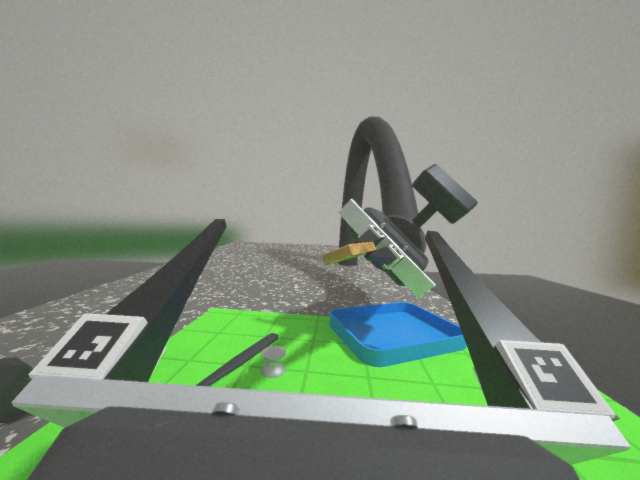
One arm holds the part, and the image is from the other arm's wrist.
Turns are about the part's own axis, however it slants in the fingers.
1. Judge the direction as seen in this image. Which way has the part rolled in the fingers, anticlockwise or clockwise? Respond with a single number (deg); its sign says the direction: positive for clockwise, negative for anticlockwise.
22.5
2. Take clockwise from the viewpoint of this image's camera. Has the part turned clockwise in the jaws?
Yes
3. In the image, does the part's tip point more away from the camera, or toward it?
Toward
